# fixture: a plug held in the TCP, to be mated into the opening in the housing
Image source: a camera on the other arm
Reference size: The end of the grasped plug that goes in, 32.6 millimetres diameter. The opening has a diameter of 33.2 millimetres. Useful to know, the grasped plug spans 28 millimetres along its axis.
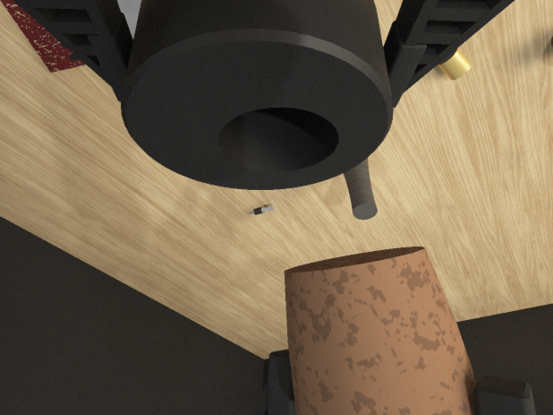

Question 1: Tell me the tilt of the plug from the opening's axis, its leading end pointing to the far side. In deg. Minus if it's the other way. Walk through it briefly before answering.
If it were straight, the plug would be seen about 79° from end-on
It's seen about 94° from end-on
Its back end leans 94 - 79 = 15° to the far side, so its leading end points to the near side
Answer: -15
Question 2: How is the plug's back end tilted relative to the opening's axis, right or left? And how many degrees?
9° right
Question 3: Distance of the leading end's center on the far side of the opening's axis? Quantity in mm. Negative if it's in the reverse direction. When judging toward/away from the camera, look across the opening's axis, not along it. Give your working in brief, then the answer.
Leading end at [351, 259], opening at [278, 144]
Gap along the axis ≈ 33.9 mm
Pushed straight in, it lands at [338, 122]
Its miss has a component of 17.5 px to the near side
Scale that way ≈ 2.09 px/mm
Offset = 17.5 / 2.09 = 8.4 mm
Answer: -8.4
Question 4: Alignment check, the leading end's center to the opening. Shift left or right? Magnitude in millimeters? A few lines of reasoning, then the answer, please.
Leading end at [351, 259], opening at [278, 144]
Gap along the axis ≈ 33.9 mm
Pushed straight in, it lands at [338, 122]
Its miss has a component of 61.0 px right
Scale that way ≈ 3.83 px/mm
Offset = 61.0 / 3.83 = 15.9 mm
Answer: 15.9 mm left
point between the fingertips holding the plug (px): [377, 364]
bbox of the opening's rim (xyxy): [218, 107, 338, 171]
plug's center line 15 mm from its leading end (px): [367, 333]
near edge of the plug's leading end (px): [364, 263]
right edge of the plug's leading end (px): [420, 246]
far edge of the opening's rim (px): [283, 171]
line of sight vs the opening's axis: 59°
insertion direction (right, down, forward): [0.00, -0.93, 0.36]
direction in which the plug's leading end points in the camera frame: [-0.18, -0.97, 0.15]
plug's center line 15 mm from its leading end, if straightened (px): [358, 336]
